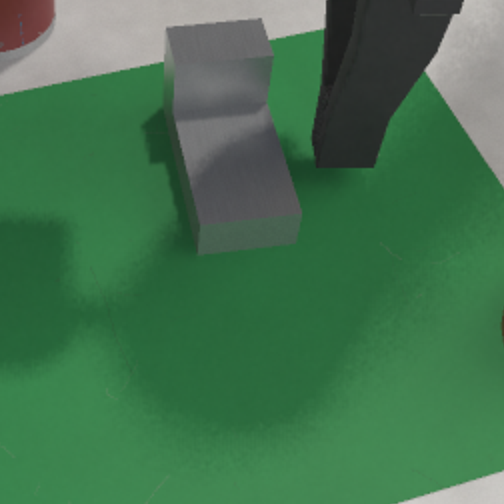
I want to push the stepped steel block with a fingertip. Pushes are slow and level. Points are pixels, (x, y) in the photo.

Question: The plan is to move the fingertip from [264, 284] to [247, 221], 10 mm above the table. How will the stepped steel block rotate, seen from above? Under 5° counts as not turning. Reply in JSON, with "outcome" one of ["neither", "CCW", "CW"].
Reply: {"outcome": "neither"}
